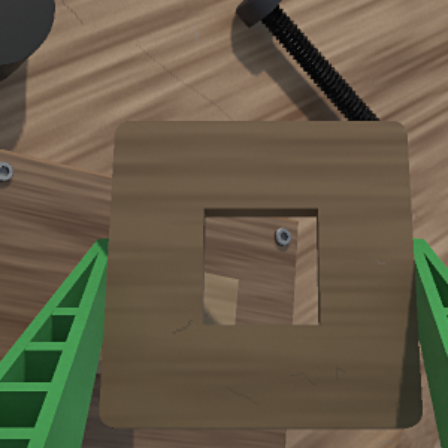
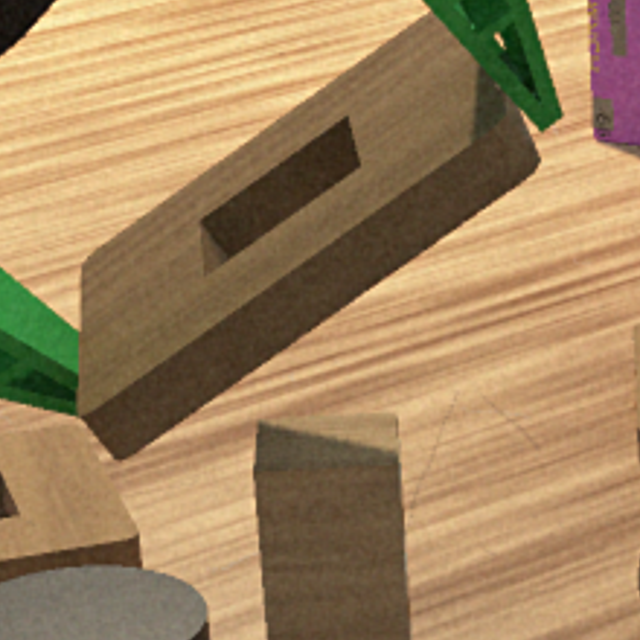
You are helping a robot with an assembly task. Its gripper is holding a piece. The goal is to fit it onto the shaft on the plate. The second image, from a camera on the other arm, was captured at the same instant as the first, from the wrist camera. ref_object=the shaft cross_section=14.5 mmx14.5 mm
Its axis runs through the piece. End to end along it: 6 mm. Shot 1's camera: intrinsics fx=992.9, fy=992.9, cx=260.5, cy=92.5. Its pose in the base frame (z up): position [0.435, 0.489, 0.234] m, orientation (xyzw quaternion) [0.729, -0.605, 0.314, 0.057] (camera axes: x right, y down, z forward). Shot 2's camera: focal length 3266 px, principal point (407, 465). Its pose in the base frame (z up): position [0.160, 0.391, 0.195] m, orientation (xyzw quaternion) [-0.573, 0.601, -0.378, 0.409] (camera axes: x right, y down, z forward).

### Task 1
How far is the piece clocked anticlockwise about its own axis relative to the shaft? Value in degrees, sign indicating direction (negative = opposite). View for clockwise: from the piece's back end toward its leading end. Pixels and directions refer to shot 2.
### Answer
+5
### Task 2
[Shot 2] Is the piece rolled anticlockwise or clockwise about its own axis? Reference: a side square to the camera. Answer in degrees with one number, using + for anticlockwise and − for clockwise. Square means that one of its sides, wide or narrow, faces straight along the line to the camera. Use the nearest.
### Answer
-8
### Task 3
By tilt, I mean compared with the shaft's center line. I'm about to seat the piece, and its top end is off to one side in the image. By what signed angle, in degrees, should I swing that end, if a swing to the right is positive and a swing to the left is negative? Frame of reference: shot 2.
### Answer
32°
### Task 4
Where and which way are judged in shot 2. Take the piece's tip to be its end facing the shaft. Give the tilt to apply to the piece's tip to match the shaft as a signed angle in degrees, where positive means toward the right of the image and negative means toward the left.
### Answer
-32°
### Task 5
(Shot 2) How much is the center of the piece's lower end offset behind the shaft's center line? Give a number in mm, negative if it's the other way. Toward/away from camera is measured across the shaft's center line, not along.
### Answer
+4
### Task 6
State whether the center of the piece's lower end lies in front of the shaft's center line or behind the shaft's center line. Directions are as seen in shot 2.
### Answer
behind
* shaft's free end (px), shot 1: (201, 312)
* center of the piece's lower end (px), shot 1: (261, 272)
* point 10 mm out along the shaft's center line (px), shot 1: (228, 305)
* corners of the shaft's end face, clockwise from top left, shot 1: (170, 265), (238, 279), (232, 358), (161, 347)
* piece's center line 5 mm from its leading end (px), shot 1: (261, 266)
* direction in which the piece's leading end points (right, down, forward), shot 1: [0.00, 0.36, 0.93]
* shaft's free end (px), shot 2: (326, 441)
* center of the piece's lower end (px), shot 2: (312, 240)
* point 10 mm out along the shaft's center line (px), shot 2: (319, 349)
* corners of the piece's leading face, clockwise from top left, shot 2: (114, 302), (488, 36), (545, 167), (115, 469)
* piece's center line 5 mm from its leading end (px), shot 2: (283, 202)
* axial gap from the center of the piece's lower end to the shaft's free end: 20 mm
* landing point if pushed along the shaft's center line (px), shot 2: (326, 426)
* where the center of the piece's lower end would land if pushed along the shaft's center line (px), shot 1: (202, 289)
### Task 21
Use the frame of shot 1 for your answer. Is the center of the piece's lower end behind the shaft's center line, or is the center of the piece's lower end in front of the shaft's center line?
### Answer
behind
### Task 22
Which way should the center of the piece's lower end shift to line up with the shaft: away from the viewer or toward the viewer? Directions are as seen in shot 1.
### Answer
toward
